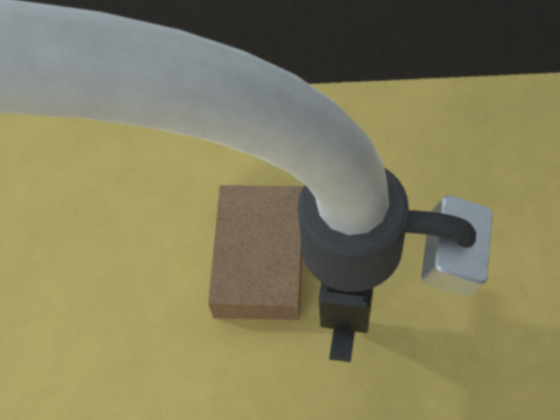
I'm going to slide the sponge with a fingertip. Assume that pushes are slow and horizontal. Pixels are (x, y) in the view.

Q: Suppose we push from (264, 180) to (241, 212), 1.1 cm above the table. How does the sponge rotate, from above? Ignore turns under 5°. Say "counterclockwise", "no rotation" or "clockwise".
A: counterclockwise
